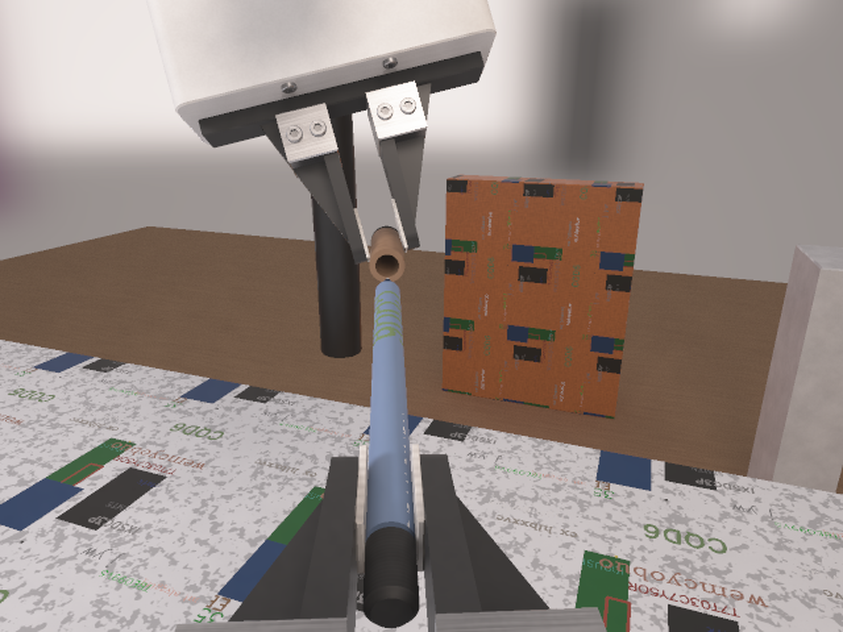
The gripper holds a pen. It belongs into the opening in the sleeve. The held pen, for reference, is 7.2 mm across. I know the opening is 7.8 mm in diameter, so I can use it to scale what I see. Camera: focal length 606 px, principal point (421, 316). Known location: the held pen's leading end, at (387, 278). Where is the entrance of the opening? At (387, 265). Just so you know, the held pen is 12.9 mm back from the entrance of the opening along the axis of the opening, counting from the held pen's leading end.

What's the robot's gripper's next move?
It's lined up and straight, so push it straight in.
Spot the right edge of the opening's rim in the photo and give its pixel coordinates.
(399, 265)
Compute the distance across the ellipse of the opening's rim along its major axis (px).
24
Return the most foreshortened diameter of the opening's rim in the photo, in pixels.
22
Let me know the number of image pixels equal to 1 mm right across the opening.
3.0
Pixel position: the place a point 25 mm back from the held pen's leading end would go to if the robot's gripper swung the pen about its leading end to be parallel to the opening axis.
(388, 309)
